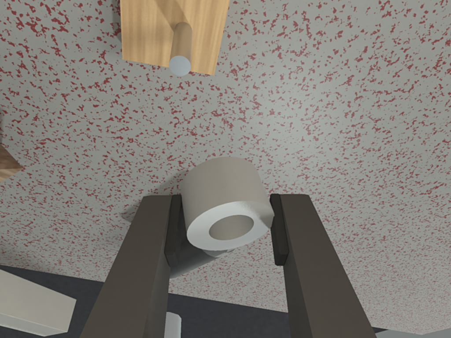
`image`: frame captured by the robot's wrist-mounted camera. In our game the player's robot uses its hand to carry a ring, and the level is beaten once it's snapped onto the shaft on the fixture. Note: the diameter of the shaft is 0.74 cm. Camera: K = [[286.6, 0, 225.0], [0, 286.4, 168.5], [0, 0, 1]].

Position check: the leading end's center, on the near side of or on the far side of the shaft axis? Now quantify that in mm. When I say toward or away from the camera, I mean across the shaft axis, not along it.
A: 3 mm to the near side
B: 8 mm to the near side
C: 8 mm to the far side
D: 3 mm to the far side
C
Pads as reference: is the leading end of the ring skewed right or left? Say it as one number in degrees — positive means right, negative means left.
-12
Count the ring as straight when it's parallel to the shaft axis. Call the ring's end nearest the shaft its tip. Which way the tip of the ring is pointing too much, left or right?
It points too much to the left.
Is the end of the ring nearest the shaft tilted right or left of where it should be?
left
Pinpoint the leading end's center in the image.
x=220, y=184
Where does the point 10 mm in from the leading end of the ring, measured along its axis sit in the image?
x=228, y=216
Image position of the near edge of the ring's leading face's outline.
x=223, y=155
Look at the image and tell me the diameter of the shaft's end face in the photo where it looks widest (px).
22
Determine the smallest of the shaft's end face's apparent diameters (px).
20
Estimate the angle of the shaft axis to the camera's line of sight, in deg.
28
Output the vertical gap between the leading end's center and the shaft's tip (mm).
46
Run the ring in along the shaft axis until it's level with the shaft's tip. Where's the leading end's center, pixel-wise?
x=214, y=87
